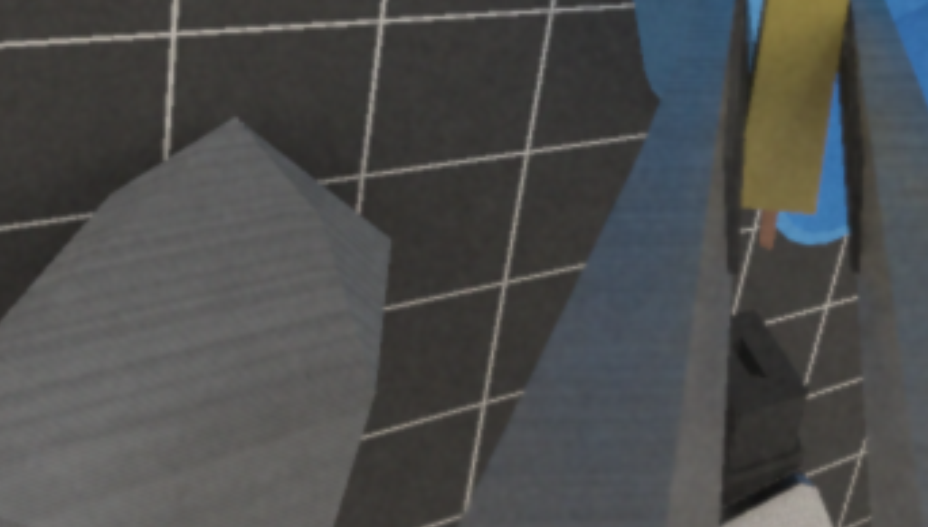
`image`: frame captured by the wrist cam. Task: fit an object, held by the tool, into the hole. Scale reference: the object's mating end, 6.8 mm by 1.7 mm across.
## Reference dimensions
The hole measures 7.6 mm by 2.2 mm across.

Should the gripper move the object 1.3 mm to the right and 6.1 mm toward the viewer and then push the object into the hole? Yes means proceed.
No. That move goes the wrong way. Tilt the object's tail end 3° to the right and 4° away from the viewer, pivoting on its tip. Turn it 29° anticlockwise, as seen from its tail end. Shift the object 1.3 mm to the right and 6.1 mm away from the viewer. Then guide it straight in.

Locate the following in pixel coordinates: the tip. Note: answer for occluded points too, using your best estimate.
(765, 232)

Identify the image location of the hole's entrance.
(747, 358)

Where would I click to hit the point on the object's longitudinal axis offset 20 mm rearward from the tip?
(787, 96)

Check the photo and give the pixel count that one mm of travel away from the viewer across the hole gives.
5.4

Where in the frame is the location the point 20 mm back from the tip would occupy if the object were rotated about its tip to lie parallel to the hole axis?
(796, 91)

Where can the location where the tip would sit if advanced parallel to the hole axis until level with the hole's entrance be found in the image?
(730, 390)

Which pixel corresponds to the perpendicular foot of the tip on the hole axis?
(782, 205)
